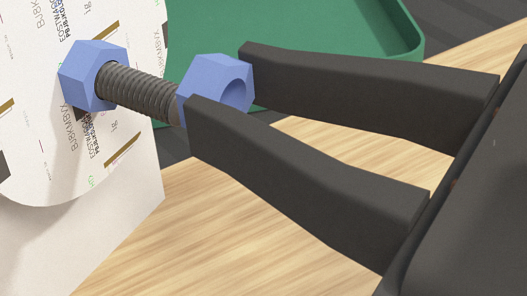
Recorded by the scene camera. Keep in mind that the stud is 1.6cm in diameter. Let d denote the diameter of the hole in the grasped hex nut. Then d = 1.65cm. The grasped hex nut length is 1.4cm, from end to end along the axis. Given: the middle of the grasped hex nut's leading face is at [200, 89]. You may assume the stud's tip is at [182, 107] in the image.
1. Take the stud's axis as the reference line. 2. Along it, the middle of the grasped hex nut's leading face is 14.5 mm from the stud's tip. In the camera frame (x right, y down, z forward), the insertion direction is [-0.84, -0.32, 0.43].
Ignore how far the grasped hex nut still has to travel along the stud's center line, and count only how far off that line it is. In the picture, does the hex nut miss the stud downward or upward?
It misses upward in the picture.
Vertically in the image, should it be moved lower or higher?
Lower
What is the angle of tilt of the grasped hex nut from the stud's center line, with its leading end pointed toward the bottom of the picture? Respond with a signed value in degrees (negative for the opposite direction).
-1
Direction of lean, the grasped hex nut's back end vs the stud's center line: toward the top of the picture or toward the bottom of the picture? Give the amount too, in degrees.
1° down
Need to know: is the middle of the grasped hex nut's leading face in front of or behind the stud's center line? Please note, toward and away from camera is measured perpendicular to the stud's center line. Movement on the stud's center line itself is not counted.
in front
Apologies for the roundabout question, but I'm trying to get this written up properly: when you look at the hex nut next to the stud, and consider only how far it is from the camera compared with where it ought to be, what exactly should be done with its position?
Move it farther from the camera
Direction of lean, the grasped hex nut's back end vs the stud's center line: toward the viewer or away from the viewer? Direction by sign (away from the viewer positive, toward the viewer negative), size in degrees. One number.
-1
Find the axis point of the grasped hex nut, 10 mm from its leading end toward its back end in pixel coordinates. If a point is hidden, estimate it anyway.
[223, 98]
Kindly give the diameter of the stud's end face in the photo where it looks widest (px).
38
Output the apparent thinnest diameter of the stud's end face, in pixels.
20
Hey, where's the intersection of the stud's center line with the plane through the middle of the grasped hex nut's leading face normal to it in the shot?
[214, 119]
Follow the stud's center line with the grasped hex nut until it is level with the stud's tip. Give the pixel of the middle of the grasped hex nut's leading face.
[167, 77]
